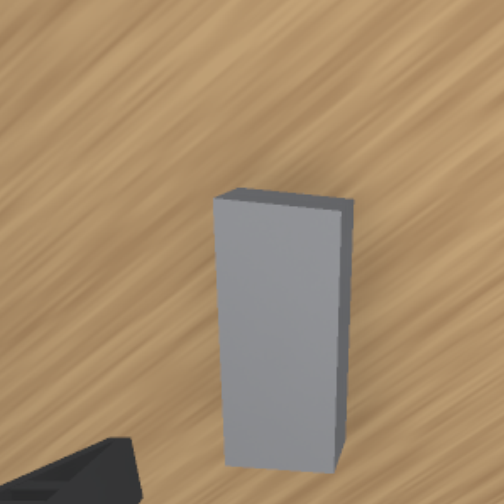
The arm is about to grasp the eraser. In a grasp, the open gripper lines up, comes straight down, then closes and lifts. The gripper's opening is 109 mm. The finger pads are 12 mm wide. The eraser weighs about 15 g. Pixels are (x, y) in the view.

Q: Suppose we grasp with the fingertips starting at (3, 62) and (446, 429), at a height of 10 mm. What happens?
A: It's held firmly, and lifts cleanly.
